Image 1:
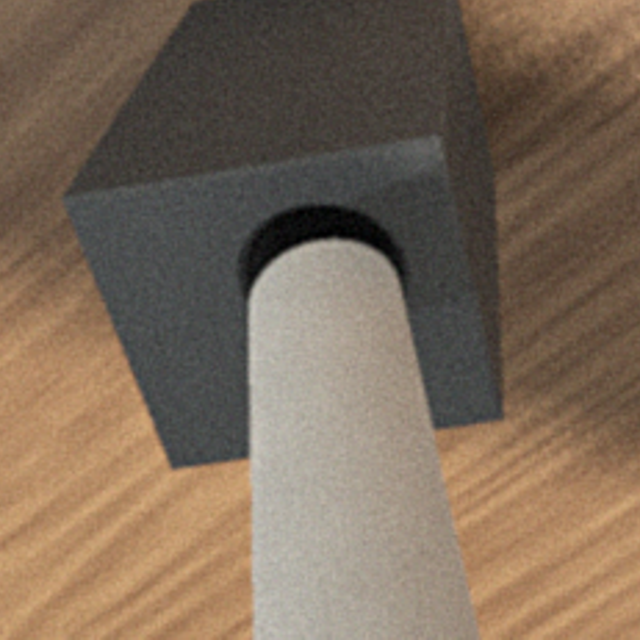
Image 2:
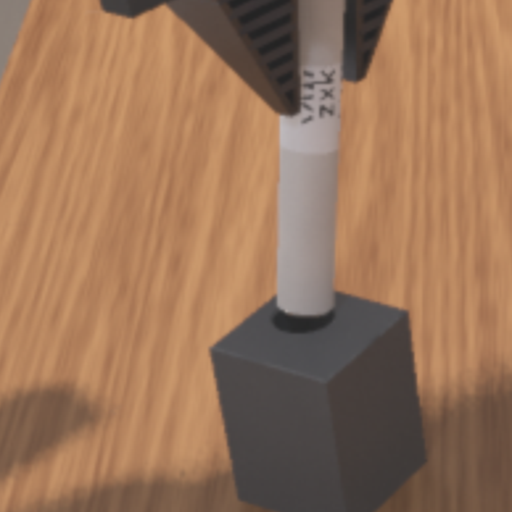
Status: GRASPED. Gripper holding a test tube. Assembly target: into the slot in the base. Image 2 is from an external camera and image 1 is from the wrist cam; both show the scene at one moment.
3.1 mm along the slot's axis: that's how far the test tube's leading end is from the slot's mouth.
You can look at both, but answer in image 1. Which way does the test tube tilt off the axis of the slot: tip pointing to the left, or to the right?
Left
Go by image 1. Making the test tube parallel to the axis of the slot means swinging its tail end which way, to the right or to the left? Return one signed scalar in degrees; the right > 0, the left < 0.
-12
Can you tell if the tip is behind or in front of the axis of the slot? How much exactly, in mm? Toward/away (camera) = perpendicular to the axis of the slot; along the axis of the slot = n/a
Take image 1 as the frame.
Behind, 0.5 mm
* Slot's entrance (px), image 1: [323, 275]
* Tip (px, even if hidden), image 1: [325, 297]
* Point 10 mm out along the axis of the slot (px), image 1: [310, 335]
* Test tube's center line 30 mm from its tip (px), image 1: [352, 523]
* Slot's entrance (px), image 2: [303, 315]
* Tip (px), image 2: [305, 306]
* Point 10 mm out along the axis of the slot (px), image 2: [299, 287]
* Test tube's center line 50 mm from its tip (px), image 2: [309, 148]
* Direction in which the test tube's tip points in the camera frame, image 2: [-0.11, 0.85, 0.52]
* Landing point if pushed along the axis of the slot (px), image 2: [306, 315]
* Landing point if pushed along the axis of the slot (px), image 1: [328, 279]
